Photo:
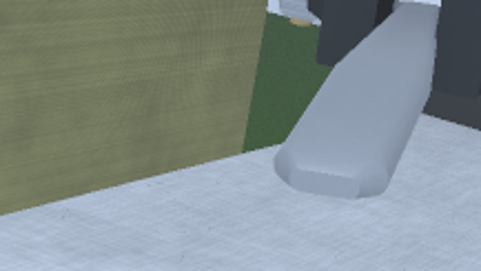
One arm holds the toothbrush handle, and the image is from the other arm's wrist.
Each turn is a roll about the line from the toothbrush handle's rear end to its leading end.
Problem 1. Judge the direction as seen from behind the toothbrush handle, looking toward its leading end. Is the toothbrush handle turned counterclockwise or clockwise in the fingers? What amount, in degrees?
4° clockwise

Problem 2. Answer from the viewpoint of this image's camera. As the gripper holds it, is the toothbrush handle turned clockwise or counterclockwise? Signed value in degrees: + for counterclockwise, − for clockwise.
4

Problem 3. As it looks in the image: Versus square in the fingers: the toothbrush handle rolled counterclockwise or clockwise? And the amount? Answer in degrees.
4° counterclockwise
